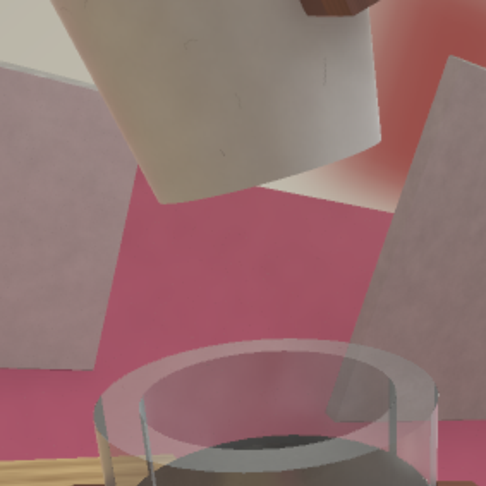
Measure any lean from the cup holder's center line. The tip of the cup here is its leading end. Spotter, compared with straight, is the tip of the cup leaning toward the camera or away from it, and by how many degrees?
Toward the camera, 3°
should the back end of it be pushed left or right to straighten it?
right
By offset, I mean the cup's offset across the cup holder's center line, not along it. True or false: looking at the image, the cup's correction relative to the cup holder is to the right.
False
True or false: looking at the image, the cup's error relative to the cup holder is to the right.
True
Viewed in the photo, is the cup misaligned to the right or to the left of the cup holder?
Right
